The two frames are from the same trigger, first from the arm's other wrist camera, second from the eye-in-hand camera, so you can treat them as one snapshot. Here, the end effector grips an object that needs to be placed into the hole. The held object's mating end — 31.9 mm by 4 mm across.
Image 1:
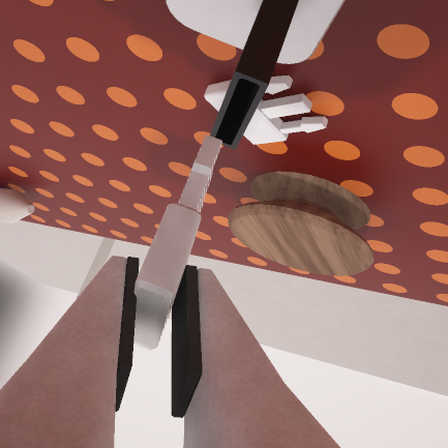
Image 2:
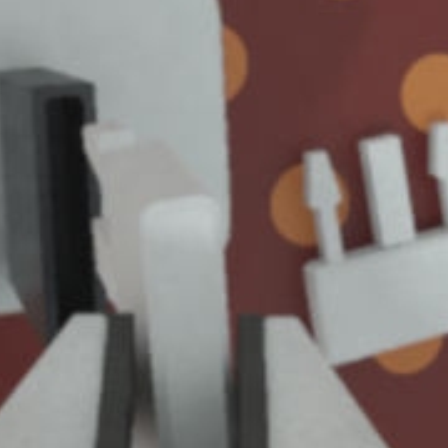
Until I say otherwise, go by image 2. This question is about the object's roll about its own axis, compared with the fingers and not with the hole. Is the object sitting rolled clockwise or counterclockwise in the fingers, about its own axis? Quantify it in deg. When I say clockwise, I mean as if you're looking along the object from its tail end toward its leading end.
Counterclockwise, 5.9 degrees
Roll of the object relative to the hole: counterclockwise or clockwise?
Counterclockwise
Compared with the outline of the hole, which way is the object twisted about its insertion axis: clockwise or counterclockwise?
It's twisted counterclockwise.
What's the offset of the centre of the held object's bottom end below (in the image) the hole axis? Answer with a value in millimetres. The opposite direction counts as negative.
-1
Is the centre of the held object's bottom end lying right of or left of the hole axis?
Right
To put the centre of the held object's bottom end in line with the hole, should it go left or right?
Left
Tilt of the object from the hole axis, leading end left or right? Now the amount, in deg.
Left, 0.6 degrees
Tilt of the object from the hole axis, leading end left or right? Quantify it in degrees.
Left, 0.6 degrees
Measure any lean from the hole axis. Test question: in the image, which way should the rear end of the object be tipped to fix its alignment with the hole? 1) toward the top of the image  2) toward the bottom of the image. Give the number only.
1
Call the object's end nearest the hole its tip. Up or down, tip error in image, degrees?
Up 10.2°
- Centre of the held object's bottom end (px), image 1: (204, 172)
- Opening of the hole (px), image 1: (235, 115)
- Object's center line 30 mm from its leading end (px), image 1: (160, 284)
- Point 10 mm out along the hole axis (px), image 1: (222, 148)
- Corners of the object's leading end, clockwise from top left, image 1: (205, 134), (223, 140), (203, 205), (188, 199)
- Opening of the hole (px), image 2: (71, 221)
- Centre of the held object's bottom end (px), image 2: (111, 240)
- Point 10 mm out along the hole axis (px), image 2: (83, 234)
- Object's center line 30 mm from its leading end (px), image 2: (173, 352)
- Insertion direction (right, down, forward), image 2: [-0.33, -0.05, 0.94]
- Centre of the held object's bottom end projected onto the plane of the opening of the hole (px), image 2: (86, 216)
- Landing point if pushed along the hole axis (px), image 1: (227, 113)
